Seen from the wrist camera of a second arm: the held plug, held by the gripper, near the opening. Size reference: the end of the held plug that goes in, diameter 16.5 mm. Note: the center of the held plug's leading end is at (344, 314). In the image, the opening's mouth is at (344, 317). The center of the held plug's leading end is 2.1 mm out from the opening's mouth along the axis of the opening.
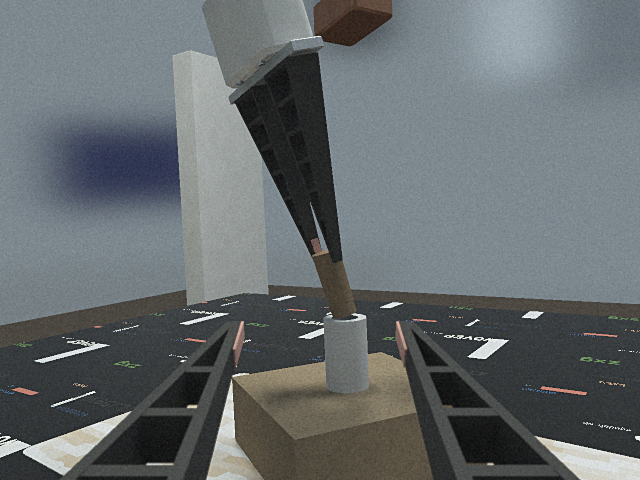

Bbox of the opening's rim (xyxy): [331, 314, 358, 320]
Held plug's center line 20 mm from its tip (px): (335, 283)
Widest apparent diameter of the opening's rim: 27 px
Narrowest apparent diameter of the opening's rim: 5 px
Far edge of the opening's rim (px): (344, 314)
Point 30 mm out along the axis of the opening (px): (342, 269)
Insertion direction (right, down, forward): [0.04, 1.00, 0.06]
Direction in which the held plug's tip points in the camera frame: [0.29, 0.95, 0.08]
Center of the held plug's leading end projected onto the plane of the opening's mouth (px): (344, 317)
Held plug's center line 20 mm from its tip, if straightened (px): (343, 282)

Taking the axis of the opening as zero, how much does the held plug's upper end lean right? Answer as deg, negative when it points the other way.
-14.4

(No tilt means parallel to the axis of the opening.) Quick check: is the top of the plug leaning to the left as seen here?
Yes.

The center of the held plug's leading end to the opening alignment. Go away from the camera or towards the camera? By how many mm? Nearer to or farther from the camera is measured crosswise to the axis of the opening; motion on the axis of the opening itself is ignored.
Unclear from this view: somewhere between 7.0 mm towards and 6.0 mm away. I'd look again from closer, or from another side.

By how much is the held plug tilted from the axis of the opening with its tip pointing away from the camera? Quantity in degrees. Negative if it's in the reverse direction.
+2.2
